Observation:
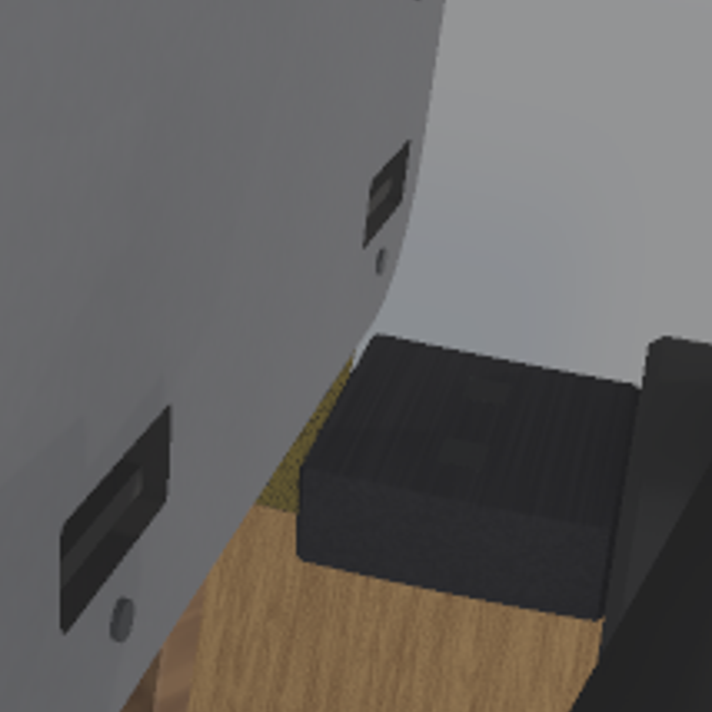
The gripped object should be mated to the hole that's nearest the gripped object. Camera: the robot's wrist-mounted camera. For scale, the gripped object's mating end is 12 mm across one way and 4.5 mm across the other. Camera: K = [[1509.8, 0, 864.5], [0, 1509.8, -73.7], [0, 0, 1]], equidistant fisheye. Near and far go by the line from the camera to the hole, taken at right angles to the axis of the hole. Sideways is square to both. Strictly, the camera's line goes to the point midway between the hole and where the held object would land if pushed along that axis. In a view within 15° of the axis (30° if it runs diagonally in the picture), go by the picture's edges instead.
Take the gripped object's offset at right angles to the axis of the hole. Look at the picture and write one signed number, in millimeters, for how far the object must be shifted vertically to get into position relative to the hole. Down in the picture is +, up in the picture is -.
+5.3 mm

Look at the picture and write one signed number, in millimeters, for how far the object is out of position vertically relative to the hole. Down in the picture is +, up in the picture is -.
-5.3 mm
